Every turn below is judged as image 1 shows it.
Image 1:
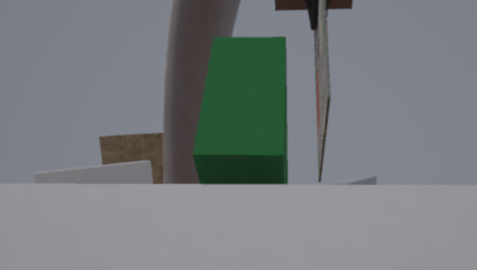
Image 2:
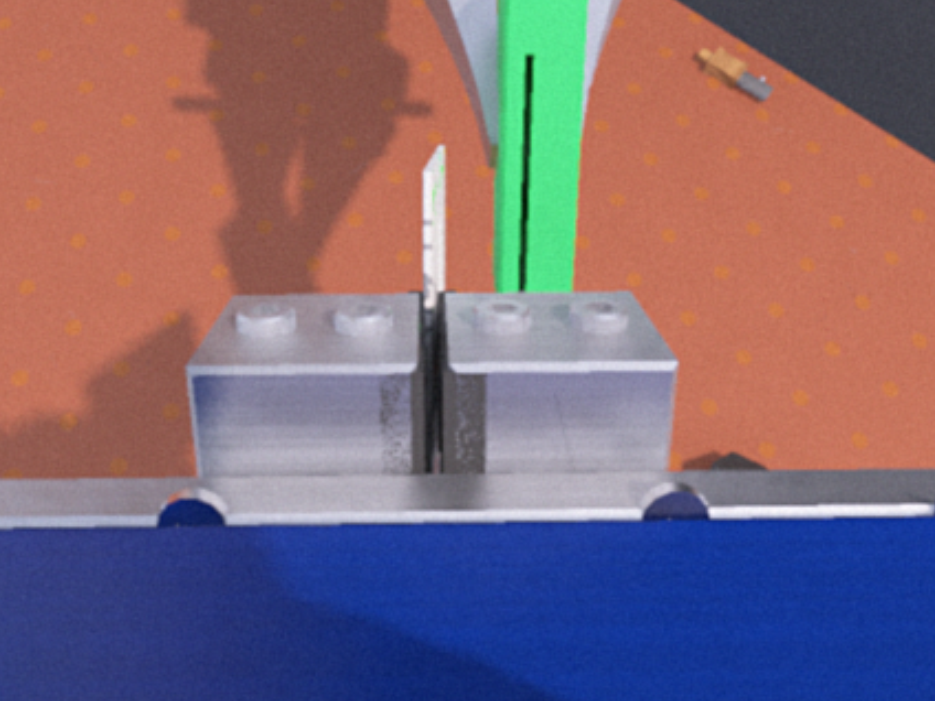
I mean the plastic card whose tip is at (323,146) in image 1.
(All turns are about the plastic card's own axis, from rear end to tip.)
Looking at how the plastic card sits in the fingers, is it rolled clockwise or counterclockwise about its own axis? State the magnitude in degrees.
0 deg
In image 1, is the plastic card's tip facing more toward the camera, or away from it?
toward
